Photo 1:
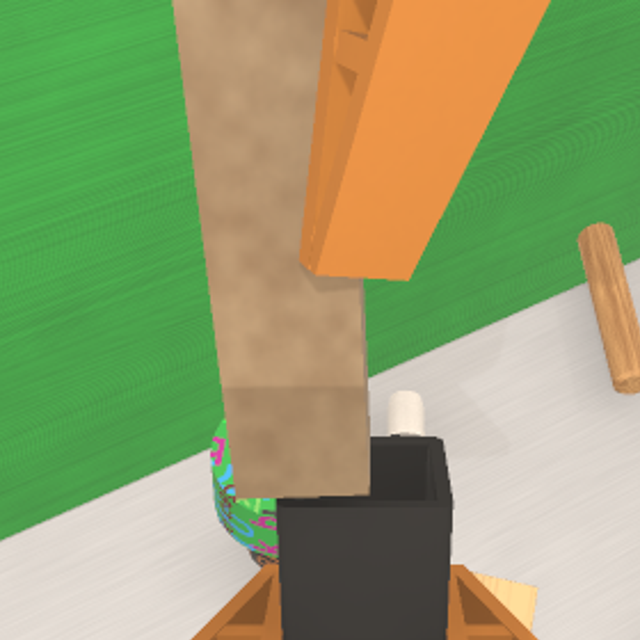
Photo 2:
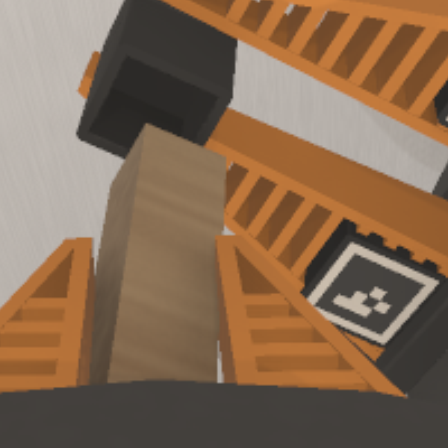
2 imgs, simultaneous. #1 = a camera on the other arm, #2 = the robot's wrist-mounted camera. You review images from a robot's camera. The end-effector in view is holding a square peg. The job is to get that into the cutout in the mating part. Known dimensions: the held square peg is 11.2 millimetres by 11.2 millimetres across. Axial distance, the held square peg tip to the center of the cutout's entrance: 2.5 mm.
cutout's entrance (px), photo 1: [364, 469]
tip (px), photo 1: [306, 466]
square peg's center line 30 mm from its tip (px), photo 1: [275, 97]
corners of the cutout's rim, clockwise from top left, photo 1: [301, 443], [427, 443], [435, 499], [294, 499]
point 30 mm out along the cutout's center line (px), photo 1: [364, 123]
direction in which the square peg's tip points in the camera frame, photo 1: [0.04, 0.85, 0.53]
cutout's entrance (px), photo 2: [152, 115]
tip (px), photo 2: [167, 171]
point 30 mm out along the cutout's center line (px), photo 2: [121, 268]
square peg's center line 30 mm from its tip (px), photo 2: [147, 346]
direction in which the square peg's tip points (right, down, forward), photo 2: [0.10, -0.66, 0.75]
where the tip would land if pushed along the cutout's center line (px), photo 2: [169, 160]
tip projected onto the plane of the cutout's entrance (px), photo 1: [307, 491]

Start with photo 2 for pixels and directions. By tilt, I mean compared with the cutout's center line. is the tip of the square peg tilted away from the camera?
no

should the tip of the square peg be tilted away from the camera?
yes

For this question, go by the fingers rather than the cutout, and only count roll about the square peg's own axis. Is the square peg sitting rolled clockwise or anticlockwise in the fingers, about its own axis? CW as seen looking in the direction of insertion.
clockwise

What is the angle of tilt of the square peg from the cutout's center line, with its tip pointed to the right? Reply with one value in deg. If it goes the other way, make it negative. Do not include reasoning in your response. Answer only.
-2

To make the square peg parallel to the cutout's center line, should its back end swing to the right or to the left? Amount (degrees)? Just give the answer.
left, 2°

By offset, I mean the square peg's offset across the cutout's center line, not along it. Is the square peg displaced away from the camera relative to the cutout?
Yes

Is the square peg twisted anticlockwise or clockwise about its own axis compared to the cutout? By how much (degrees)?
clockwise, 1°
